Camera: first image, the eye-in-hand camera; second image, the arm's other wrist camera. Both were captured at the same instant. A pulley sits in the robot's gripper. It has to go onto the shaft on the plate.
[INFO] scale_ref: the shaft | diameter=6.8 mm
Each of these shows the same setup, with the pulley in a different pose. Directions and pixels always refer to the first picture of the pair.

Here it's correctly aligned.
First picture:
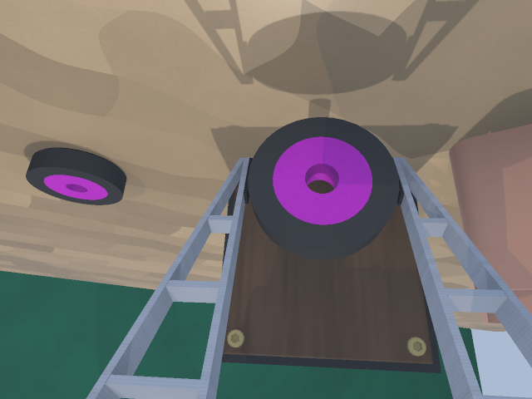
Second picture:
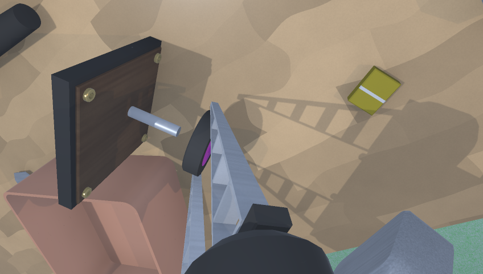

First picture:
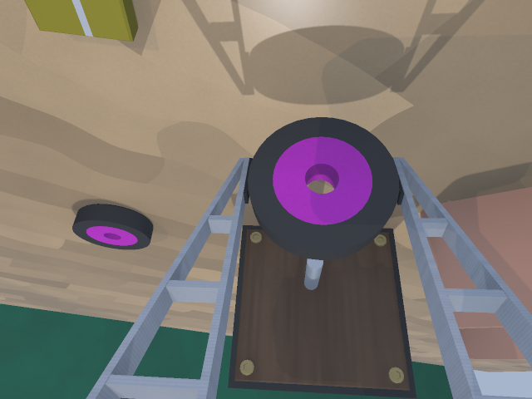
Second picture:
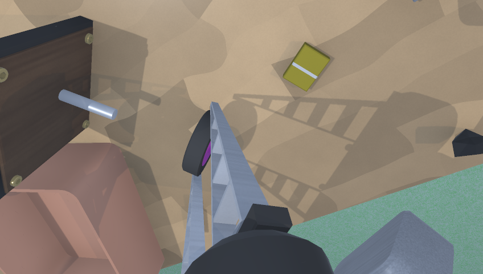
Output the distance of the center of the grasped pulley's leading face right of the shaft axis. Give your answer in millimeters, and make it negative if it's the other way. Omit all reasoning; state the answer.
-2.4

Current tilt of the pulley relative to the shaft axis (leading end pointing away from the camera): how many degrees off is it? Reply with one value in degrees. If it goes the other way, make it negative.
+6

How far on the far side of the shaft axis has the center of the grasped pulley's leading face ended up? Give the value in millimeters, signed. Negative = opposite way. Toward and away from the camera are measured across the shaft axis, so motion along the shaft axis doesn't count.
+2.6
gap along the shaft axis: 50.9 mm
